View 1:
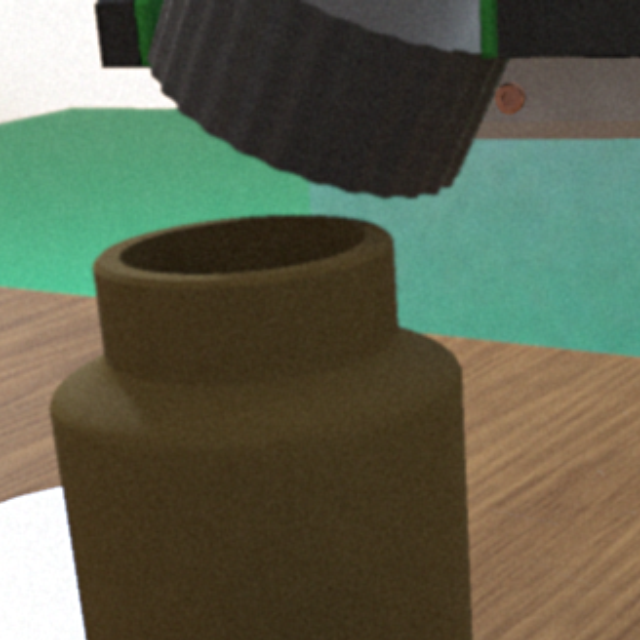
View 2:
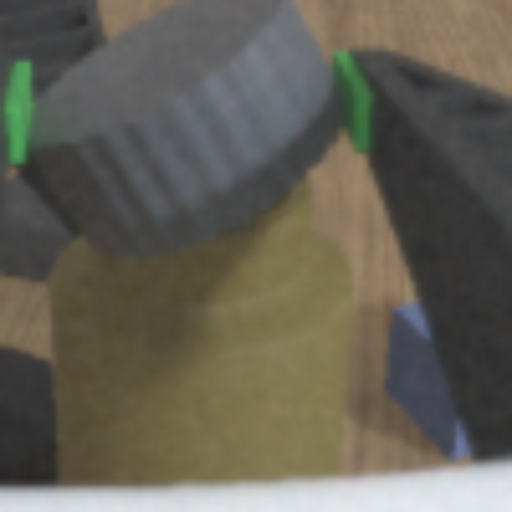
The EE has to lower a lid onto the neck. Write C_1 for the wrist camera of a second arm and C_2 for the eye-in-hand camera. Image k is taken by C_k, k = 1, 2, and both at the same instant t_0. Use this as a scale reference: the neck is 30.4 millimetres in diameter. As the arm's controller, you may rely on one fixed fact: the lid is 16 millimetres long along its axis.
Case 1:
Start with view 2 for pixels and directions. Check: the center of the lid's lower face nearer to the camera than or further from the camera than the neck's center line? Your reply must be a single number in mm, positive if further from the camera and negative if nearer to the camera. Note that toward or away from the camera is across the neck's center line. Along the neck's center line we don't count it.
-17.0
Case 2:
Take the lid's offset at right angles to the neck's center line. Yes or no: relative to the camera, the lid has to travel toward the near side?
No
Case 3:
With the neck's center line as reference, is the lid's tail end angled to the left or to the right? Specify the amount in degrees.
left, 28.0°
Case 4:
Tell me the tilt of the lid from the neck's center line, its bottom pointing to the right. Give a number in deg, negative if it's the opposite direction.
28.0
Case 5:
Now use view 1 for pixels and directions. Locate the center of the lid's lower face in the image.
[306, 111]
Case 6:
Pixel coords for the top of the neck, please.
[242, 244]
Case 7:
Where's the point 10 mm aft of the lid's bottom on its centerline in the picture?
[339, 22]
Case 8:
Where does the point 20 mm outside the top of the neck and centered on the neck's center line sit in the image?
[222, 35]
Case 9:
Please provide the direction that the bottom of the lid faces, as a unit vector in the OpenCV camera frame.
[-0.33, 0.73, 0.59]
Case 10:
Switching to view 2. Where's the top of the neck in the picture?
[202, 184]
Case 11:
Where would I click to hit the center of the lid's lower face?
[215, 167]
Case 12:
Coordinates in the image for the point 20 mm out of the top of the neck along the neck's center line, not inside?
[202, 45]
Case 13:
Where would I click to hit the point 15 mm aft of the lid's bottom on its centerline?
[155, 63]
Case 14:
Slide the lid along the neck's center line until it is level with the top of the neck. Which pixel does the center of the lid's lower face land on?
[215, 243]
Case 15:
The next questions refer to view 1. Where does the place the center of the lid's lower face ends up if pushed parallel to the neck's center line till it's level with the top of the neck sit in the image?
[314, 209]
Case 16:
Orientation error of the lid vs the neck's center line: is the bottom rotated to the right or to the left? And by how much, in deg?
left, 23.4°
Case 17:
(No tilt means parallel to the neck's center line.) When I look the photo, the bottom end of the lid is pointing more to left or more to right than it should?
left
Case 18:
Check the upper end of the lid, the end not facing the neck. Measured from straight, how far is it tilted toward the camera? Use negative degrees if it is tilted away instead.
15.8°
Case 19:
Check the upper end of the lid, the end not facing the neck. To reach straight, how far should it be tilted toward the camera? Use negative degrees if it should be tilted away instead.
-15.8°
